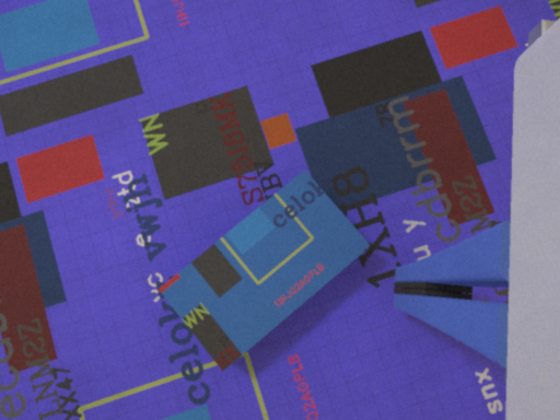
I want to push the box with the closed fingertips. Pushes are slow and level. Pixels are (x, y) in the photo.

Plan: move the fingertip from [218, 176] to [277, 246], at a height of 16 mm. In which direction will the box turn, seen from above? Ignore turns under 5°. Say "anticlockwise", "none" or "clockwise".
clockwise
